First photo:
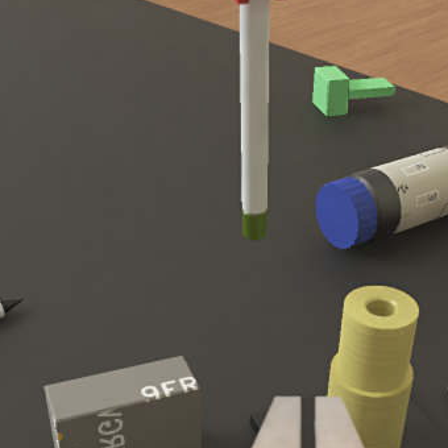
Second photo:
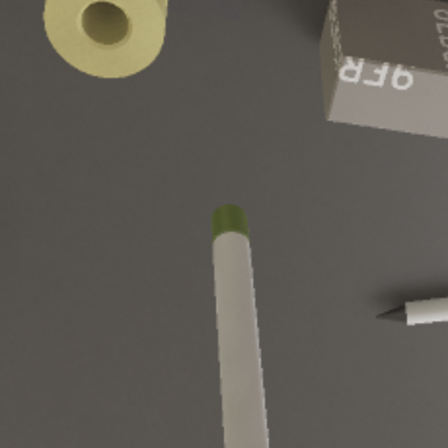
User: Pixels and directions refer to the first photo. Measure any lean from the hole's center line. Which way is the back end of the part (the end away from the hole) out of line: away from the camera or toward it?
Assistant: Toward it

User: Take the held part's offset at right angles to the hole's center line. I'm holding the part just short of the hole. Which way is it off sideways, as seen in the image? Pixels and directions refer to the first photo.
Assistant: Left.

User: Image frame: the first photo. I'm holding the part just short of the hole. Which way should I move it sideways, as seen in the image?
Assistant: Right.

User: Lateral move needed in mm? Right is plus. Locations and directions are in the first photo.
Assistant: 41.3 mm

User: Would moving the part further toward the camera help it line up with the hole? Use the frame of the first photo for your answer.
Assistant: Yes
